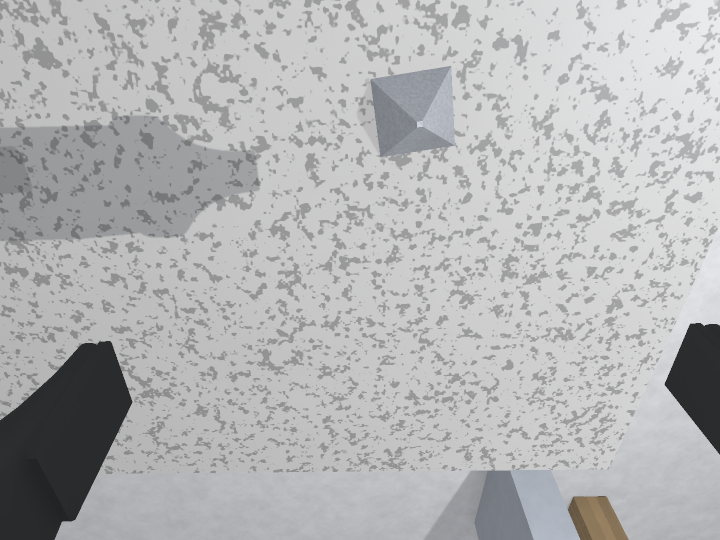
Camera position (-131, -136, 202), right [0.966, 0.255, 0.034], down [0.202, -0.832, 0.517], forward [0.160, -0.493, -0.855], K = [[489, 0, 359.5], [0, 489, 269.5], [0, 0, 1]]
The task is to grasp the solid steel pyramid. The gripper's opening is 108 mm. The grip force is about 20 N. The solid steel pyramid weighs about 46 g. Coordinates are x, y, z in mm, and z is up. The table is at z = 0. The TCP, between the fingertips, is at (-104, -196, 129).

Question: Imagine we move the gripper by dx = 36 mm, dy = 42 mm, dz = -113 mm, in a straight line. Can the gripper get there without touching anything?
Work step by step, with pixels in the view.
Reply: Path of the gripper's tip: (402, 362) to (499, 83)
Height above the table: 129 mm to 17 mm
Nothing is in the way.
Answer: Yes
